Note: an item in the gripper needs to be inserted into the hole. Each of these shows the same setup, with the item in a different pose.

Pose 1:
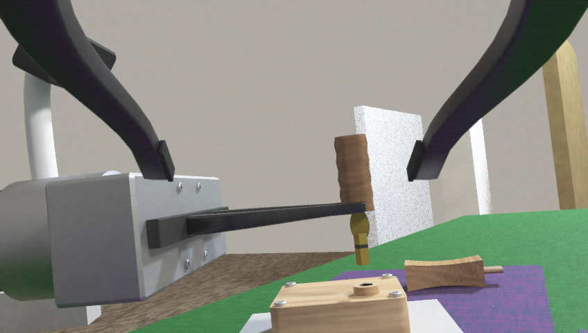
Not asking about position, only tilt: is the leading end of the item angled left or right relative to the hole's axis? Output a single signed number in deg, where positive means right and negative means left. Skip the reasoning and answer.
0
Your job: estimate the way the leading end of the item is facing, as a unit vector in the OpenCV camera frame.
[0.10, 0.99, -0.04]

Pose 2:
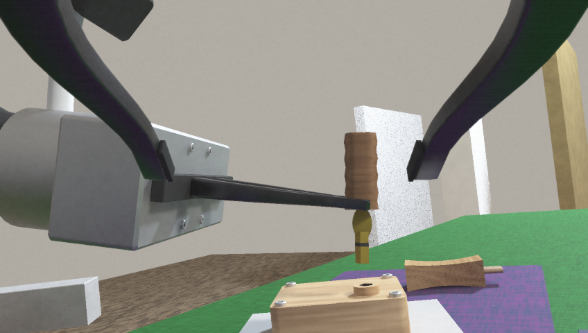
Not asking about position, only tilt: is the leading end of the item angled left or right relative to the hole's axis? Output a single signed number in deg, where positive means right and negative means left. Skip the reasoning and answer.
-5
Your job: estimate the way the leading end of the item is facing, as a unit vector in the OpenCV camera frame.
[0.01, 1.00, -0.07]

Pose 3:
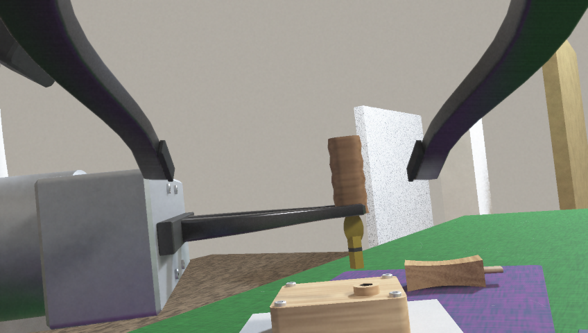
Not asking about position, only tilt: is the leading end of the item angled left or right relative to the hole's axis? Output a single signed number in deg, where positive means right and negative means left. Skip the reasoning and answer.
0
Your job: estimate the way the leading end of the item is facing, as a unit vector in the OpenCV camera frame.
[0.10, 0.99, -0.04]

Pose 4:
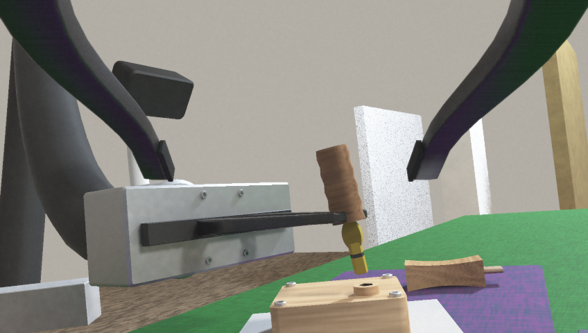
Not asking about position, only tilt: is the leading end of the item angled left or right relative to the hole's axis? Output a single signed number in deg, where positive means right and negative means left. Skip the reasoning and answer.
8
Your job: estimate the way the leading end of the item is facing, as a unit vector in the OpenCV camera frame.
[0.24, 0.97, -0.04]

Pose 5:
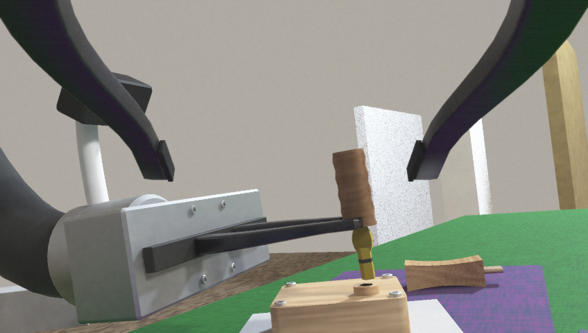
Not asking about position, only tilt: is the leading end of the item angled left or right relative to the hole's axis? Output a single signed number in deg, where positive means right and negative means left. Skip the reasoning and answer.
3
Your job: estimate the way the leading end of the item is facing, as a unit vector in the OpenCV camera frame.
[0.16, 0.99, -0.03]

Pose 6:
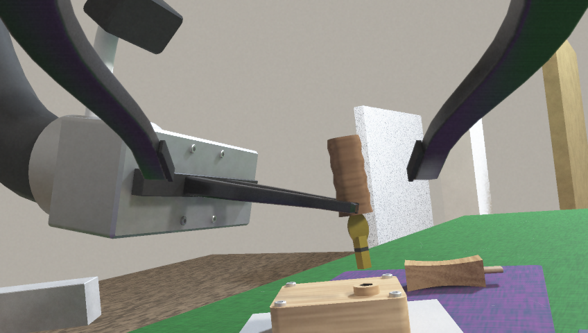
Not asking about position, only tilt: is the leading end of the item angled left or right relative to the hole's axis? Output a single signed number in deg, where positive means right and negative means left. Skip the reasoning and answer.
3
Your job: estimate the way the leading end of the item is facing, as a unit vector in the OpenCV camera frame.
[0.16, 0.99, -0.05]

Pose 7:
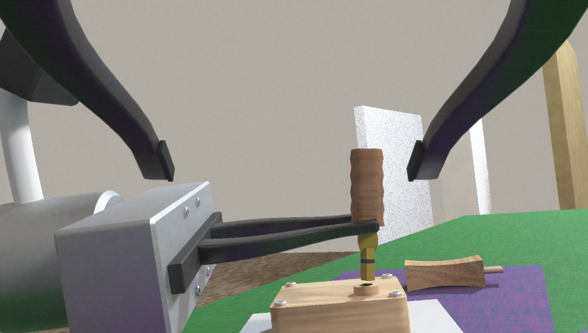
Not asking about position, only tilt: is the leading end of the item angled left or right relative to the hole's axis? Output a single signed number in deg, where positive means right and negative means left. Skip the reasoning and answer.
-6
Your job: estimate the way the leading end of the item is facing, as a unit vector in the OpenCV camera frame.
[0.00, 0.99, -0.12]
